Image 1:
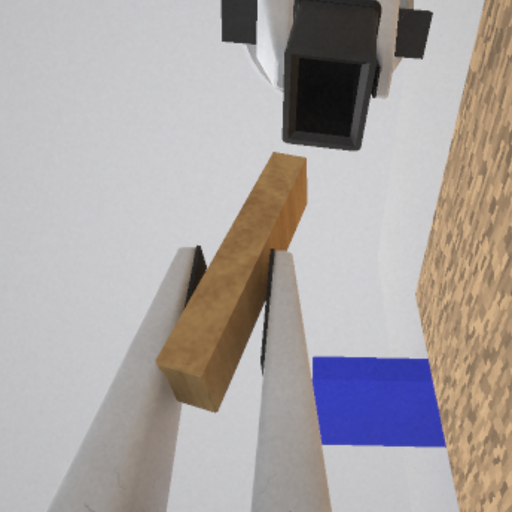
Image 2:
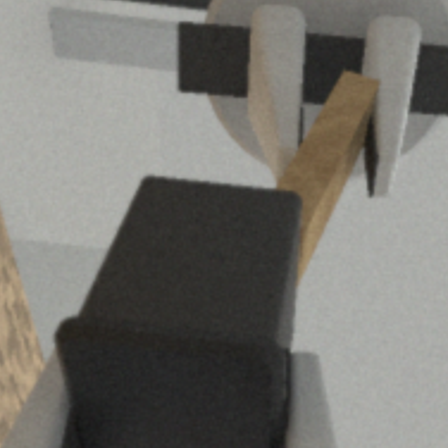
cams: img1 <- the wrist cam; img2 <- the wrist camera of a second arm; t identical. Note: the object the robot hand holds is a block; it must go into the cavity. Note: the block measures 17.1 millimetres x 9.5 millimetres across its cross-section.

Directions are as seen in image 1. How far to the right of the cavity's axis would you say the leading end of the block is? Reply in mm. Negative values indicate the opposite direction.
-6.3
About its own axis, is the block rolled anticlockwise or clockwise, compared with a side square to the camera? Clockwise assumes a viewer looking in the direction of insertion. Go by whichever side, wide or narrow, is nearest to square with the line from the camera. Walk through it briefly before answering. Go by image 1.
Across its leading end, its midline runs from (277, 174) to (306, 180)
Square to the camera, that would run from (277, 170) to (305, 184)
So it's rolled about 22° anticlockwise
=> anticlockwise
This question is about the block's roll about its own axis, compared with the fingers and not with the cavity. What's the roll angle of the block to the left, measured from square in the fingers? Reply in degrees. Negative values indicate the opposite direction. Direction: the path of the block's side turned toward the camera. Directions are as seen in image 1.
3
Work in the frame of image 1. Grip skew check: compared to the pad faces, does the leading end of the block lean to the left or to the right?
right
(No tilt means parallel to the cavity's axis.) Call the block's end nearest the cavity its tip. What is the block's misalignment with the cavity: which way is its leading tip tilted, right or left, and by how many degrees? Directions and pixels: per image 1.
Right, 11 degrees
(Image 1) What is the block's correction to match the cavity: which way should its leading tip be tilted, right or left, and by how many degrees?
Left, 11 degrees
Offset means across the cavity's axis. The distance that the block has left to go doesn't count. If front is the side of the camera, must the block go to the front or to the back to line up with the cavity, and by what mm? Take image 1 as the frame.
To the front, 13.3 mm.
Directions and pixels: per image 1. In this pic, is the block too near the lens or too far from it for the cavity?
Too far
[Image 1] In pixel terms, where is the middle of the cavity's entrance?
(325, 103)
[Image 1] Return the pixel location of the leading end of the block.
(291, 177)
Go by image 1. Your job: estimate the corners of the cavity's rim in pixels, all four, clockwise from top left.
(298, 61), (361, 68), (349, 141), (294, 134)
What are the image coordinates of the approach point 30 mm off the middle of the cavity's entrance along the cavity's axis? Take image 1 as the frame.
(316, 172)
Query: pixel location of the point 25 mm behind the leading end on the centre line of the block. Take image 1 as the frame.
(260, 241)
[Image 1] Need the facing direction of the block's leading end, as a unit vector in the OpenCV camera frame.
[0.29, -0.69, 0.67]
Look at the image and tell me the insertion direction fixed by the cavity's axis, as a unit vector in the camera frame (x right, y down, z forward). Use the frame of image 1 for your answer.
[0.10, -0.72, 0.68]
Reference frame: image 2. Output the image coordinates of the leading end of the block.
(278, 254)
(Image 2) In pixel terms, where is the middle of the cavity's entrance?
(222, 264)
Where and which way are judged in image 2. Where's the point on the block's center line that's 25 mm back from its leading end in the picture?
(313, 186)
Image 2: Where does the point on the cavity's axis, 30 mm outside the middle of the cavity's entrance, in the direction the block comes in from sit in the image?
(251, 165)
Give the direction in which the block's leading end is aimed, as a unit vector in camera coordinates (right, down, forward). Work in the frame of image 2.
[-0.28, 0.63, -0.72]
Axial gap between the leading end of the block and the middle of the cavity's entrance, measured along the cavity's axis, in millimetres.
19.2 mm
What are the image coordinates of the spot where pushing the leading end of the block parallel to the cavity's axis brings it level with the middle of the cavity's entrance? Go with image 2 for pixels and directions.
(264, 323)
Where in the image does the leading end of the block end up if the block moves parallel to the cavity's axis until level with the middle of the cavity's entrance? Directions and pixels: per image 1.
(299, 136)
